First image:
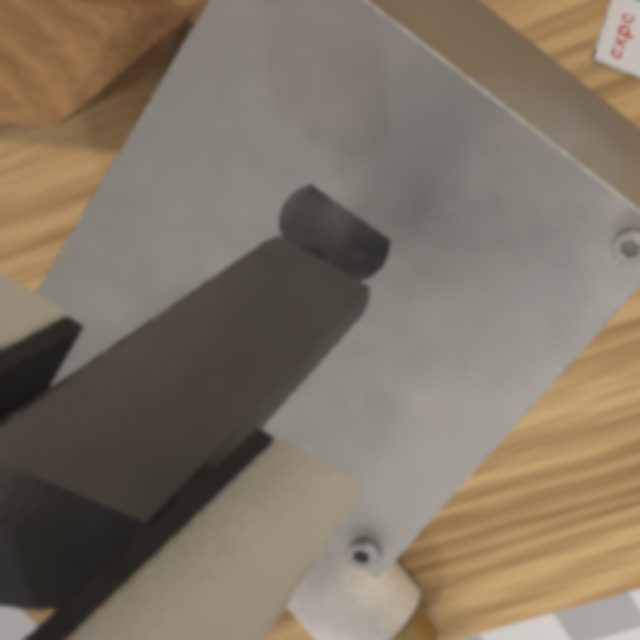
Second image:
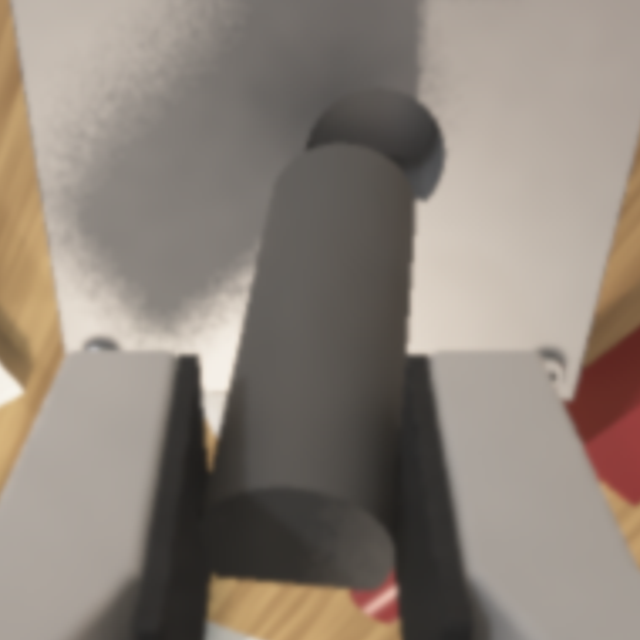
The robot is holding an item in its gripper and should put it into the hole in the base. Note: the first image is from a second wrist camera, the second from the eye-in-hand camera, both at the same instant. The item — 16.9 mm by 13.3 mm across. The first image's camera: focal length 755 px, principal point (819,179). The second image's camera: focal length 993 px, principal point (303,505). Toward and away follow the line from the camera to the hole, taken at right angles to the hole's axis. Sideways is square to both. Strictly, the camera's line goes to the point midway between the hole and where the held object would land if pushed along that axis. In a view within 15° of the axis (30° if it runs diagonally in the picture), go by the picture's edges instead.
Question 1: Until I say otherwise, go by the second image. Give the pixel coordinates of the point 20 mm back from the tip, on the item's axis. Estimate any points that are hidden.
(326,323)
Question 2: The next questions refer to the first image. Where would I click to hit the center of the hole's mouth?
(334,234)
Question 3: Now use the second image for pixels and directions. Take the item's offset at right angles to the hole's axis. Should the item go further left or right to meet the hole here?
right
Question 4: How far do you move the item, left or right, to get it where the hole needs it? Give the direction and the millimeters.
4 mm right
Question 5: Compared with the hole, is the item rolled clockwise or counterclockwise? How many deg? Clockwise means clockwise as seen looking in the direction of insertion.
2 deg counterclockwise
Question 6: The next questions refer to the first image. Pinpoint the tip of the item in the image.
(306,286)
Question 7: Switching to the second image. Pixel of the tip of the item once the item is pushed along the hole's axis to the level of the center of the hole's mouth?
(339,163)
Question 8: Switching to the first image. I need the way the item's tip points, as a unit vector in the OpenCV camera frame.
[-0.17, -0.28, 0.95]
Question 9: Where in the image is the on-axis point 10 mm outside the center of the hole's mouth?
(293,260)
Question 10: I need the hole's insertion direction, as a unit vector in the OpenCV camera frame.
[0.01, -0.33, 0.94]
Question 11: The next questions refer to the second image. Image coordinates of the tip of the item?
(342,210)
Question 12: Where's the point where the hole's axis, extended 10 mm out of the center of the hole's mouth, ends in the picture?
(379,194)
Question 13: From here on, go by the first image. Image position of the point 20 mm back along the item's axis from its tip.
(229,354)
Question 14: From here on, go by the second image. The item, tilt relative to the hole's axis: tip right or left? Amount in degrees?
7 deg right
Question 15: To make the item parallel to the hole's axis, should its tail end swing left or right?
right
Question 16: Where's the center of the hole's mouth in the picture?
(375,160)
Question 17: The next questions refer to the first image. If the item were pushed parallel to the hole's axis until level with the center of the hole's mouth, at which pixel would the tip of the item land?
(360,248)
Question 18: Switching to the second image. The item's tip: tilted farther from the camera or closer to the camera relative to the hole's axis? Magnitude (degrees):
8 deg closer
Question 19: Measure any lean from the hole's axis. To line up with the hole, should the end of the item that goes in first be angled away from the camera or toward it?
away
